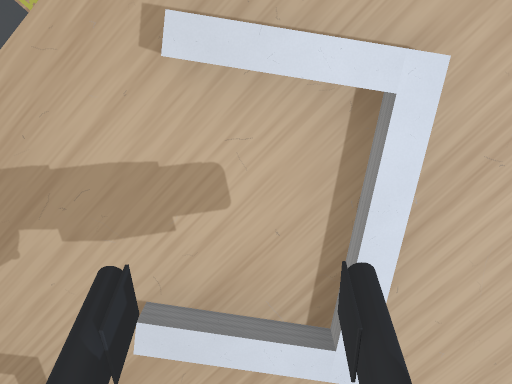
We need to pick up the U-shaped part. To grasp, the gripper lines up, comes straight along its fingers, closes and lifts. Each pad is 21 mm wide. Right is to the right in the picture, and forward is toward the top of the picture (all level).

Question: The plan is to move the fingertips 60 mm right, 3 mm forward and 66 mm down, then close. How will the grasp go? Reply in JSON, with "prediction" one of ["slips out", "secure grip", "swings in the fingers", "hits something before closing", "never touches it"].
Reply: {"prediction": "secure grip"}

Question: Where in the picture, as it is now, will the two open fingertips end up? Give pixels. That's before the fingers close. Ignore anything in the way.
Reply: (306, 214) and (450, 212)

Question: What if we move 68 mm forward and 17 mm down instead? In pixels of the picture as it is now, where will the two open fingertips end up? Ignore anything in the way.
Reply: (133, 68) and (341, 63)
